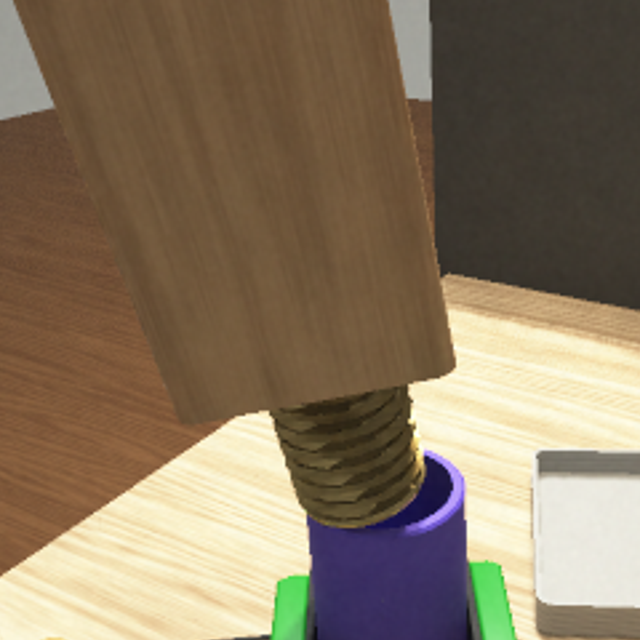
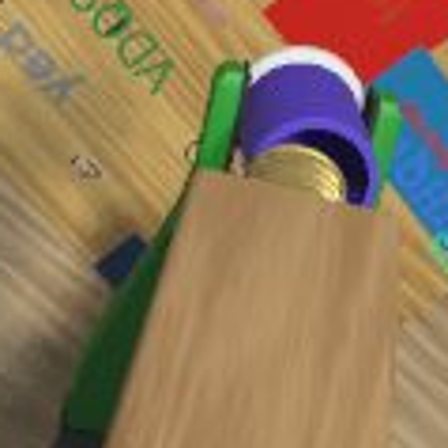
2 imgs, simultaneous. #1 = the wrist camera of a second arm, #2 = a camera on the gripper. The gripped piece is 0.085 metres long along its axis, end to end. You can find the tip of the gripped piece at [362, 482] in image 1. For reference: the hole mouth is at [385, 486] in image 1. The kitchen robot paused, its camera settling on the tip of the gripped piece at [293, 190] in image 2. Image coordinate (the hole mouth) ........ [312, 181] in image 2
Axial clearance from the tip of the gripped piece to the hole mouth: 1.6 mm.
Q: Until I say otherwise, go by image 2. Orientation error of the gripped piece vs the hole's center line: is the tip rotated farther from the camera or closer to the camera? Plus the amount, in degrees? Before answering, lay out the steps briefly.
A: Tip at [293, 190]
50 mm back along its center line: [250, 414]
If it were straight, that would be at [329, 381]
The difference has a component of 21.6 px farther from the camera
At about 7.58 px/mm, that's 21.6 / 7.58 = 2.8 mm
Its rear end leans asin(2.8 / 50) = 3° that way, so its tip points closer to the camera
Answer: 3° closer
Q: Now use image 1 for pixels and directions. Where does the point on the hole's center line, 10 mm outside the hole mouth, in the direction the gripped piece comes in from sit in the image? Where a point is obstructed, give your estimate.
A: [381, 415]
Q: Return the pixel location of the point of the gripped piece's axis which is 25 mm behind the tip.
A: [314, 308]
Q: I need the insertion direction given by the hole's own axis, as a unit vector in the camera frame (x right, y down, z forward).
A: [0.02, 0.92, 0.40]
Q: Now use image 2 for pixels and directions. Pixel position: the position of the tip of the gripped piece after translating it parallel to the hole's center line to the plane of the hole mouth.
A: [293, 185]
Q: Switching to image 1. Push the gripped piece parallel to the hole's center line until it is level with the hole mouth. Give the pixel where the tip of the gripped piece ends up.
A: [363, 493]
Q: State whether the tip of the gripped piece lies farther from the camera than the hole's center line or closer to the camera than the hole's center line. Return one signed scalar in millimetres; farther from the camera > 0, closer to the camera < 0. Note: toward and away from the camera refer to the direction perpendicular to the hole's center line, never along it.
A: -1.1
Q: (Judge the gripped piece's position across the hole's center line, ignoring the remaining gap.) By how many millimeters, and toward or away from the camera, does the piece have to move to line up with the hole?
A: 1.1 mm away from the camera.
